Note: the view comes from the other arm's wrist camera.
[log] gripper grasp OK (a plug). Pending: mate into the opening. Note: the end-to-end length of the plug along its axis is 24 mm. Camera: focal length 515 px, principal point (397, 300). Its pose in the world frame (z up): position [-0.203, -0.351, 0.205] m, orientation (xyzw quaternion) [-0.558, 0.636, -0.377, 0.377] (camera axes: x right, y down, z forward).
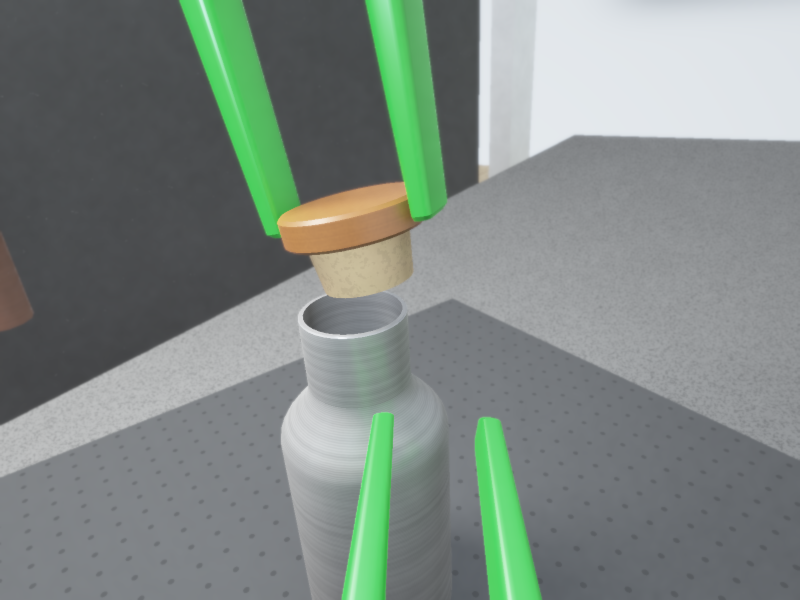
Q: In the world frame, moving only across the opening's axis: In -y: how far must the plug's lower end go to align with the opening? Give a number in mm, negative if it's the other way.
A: -5.7

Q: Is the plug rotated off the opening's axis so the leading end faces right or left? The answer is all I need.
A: Right

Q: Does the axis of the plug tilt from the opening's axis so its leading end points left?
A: No

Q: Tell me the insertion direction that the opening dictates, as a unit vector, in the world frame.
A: [0.00, 0.00, -1.00]

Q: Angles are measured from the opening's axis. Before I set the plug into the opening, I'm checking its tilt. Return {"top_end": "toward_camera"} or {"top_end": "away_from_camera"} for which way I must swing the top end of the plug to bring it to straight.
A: {"top_end": "toward_camera"}

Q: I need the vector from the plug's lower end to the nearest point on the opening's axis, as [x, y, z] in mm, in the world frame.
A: [-0.4, 5.7, 0.0]

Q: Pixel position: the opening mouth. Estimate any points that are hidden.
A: (352, 310)

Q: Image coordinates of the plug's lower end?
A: (369, 279)

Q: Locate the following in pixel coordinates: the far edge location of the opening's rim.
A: (351, 290)

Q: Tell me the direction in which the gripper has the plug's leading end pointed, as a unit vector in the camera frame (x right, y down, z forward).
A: [0.22, 0.91, 0.35]

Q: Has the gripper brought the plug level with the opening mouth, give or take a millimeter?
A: No

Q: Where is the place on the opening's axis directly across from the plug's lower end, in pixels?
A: (349, 282)

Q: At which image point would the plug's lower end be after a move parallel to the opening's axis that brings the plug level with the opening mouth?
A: (371, 307)
